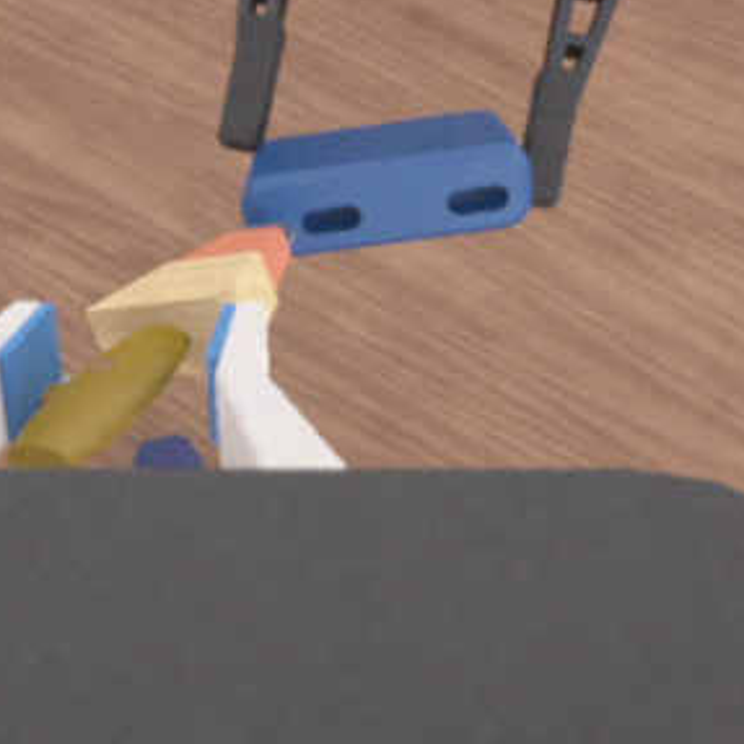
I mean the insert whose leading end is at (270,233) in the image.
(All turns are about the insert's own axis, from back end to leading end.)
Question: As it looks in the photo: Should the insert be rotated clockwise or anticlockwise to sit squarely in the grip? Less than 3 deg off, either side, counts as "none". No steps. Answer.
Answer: Clockwise
